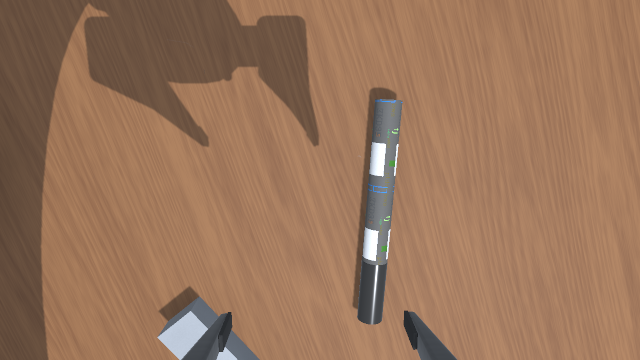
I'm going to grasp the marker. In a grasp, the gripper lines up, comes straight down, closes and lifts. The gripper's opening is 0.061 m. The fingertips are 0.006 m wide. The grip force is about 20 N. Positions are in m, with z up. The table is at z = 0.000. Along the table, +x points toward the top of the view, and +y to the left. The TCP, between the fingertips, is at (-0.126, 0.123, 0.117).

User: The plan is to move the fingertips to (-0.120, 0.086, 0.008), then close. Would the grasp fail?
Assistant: No

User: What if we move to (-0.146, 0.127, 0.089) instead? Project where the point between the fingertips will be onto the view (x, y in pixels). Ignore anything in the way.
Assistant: (309, 326)

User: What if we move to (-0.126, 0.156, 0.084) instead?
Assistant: (242, 278)

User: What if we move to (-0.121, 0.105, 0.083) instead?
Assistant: (359, 265)

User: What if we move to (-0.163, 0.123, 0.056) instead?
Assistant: (317, 320)

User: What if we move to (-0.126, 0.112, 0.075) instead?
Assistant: (341, 269)

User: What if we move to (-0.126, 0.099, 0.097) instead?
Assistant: (377, 291)
